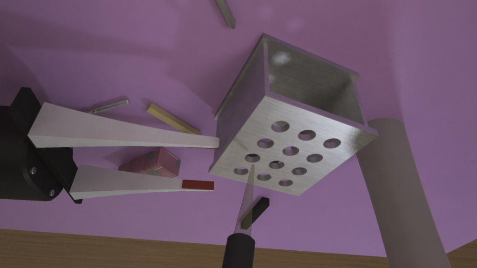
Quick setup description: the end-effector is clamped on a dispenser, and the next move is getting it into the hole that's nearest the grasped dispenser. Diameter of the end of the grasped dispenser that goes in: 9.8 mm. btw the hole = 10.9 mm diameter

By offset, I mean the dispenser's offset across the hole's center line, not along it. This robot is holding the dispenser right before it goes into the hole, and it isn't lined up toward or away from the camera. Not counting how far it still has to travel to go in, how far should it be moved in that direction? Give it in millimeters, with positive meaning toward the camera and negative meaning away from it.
-3 mm

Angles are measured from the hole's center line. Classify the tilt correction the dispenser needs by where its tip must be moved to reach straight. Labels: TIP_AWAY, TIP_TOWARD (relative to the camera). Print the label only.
TIP_TOWARD

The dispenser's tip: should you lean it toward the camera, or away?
toward

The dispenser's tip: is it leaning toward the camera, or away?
away

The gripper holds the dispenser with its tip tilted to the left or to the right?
The tip is tilted to the right.

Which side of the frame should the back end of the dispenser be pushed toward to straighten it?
Right

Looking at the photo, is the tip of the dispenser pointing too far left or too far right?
It's pointing too far right.
